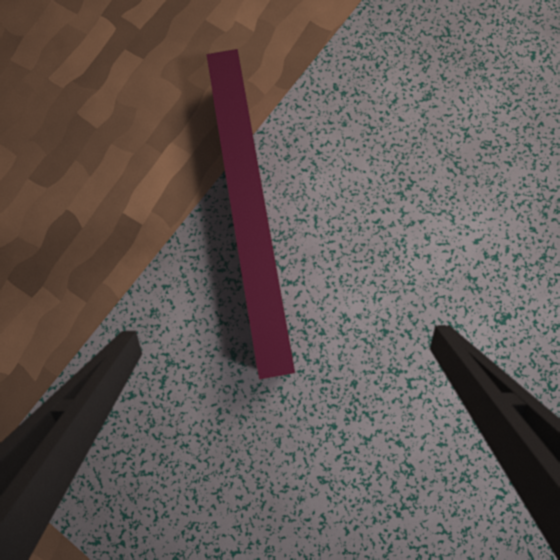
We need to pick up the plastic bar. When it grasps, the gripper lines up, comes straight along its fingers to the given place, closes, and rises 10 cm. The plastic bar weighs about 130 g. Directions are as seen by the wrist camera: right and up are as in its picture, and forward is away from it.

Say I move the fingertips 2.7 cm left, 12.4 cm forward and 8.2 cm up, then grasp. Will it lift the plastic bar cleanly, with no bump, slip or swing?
Yes
